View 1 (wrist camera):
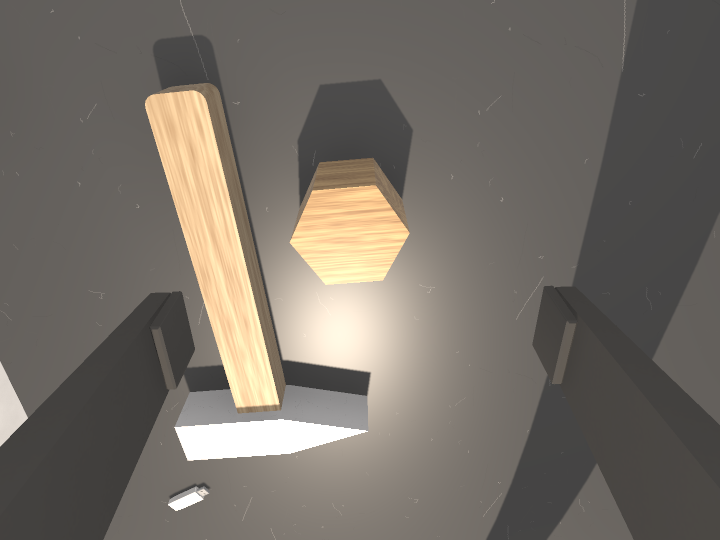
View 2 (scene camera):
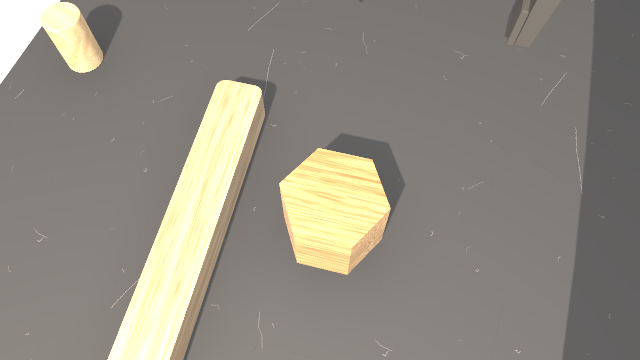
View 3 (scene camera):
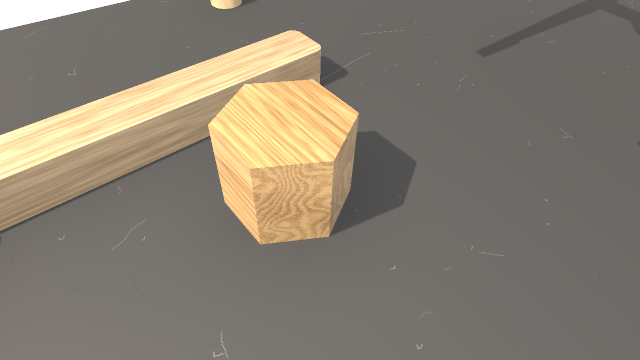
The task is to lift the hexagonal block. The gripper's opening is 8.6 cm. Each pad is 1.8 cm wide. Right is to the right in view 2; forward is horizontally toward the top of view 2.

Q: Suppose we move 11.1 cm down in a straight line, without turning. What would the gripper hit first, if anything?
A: Nothing
